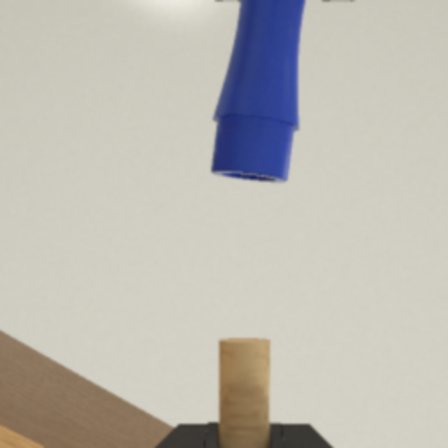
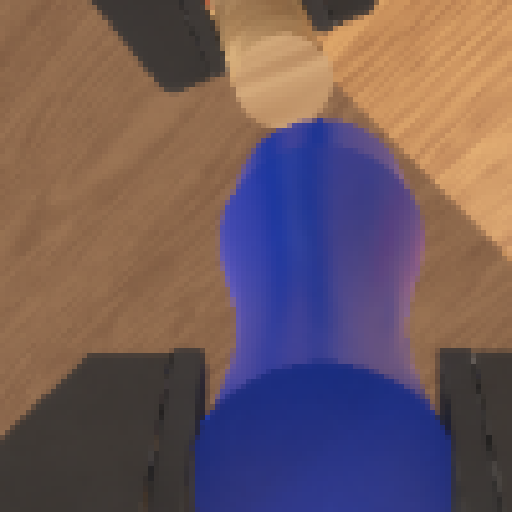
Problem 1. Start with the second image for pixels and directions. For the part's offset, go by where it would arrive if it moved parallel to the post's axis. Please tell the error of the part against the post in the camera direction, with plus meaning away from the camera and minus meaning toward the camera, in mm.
+1.6 mm
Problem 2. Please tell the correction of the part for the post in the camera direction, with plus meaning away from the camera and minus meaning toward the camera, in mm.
-1.6 mm
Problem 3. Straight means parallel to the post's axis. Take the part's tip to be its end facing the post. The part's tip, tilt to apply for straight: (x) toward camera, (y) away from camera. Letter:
x
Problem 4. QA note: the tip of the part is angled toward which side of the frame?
Right
